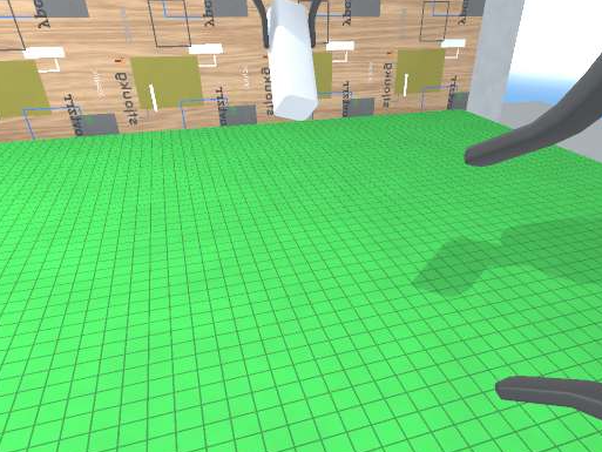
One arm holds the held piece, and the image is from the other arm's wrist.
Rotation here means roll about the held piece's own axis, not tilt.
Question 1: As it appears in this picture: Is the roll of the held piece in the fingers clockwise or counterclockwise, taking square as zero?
Clockwise

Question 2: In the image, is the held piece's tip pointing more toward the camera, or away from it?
Toward

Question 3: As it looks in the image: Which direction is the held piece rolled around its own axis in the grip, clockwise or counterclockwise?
Clockwise

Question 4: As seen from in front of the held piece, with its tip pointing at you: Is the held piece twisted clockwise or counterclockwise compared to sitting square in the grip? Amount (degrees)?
Clockwise, 22°

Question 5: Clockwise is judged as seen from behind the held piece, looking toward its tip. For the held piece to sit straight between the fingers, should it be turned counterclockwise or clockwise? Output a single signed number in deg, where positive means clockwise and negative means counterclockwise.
22
